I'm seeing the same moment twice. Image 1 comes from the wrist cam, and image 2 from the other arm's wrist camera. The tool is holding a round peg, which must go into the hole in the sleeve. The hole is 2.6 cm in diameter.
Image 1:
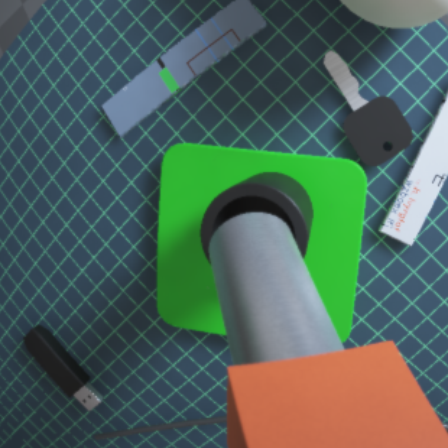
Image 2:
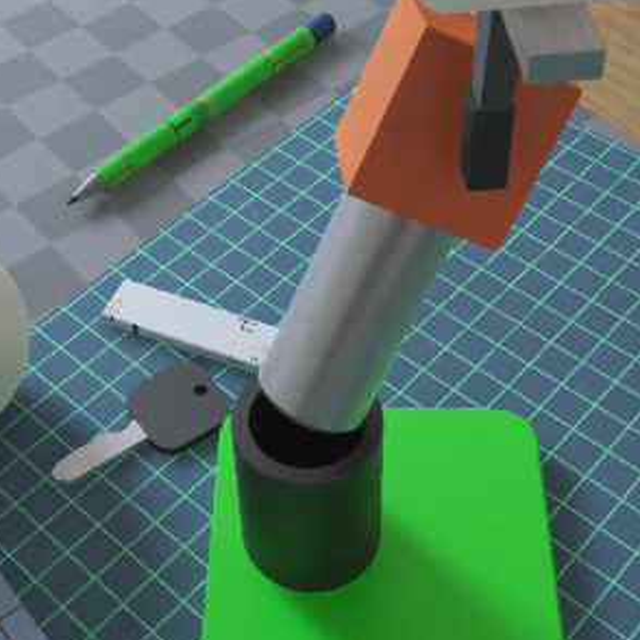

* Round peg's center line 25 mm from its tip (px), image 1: [269, 304]
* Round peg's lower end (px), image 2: [307, 402]
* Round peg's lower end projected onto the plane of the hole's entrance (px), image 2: [307, 418]
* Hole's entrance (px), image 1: [253, 237]
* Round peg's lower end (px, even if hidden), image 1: [249, 242]
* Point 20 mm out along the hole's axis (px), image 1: [240, 254]
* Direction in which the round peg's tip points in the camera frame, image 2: [-0.38, 0.87, 0.31]

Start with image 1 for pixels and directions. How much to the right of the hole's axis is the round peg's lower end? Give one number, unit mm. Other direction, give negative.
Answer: 0

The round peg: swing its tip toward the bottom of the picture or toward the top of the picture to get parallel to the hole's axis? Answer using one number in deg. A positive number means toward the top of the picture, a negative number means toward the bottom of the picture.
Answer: -26

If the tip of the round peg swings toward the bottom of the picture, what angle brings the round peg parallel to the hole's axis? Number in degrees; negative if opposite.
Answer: +26
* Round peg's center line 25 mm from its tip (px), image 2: [354, 307]

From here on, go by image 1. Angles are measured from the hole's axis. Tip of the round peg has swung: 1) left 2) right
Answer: 1
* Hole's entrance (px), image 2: [306, 418]
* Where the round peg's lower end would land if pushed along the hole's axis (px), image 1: [253, 238]

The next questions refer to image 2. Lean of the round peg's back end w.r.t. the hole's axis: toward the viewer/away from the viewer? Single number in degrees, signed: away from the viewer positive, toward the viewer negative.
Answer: +23

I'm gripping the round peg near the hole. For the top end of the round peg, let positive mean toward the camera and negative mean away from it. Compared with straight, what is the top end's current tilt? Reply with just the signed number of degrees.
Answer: -23
